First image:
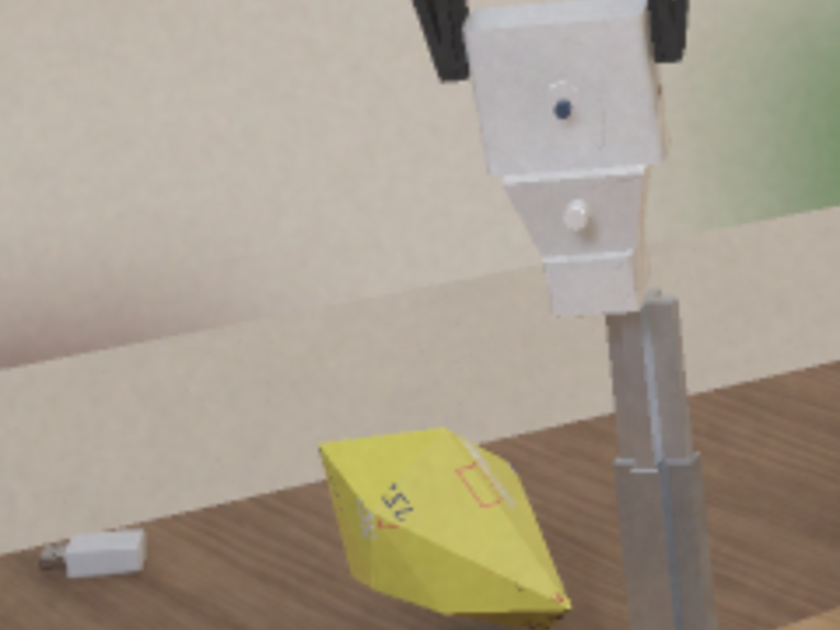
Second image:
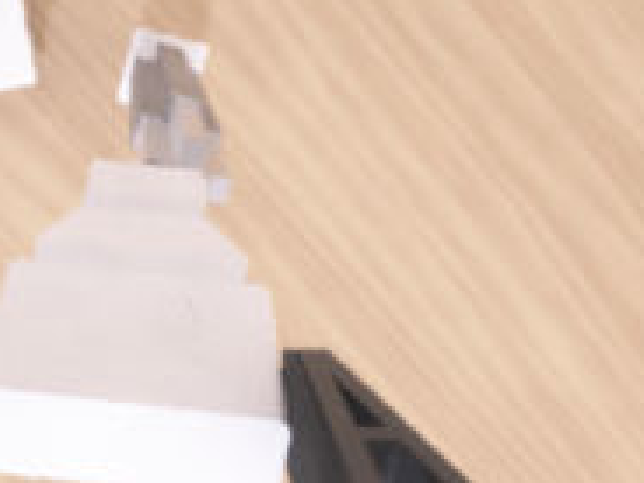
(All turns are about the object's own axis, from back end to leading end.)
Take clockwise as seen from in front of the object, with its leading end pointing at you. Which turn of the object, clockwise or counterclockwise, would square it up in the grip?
clockwise
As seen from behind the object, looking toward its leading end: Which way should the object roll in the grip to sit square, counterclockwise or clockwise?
counterclockwise
